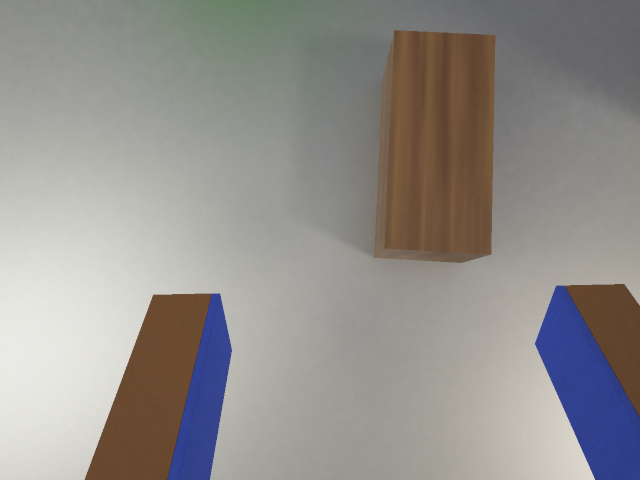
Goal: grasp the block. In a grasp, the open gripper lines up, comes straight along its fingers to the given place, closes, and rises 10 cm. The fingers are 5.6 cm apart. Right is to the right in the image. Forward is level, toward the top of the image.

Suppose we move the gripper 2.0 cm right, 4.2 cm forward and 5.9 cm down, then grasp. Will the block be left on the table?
No.

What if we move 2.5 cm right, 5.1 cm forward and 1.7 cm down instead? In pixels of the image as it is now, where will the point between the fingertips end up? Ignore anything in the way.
(484, 84)

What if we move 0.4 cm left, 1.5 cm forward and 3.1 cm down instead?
(353, 250)

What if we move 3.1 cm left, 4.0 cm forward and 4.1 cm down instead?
(251, 162)

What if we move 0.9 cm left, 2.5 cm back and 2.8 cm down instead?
(332, 424)
